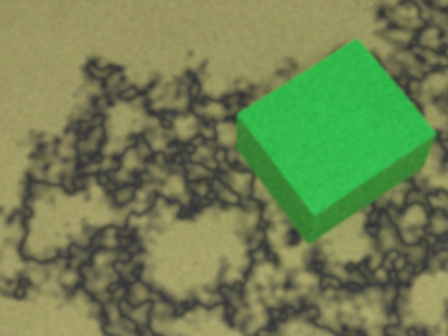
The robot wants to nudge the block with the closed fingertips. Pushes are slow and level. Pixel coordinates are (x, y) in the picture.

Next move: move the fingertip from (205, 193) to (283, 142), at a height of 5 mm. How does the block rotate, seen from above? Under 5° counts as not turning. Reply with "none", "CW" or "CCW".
CW
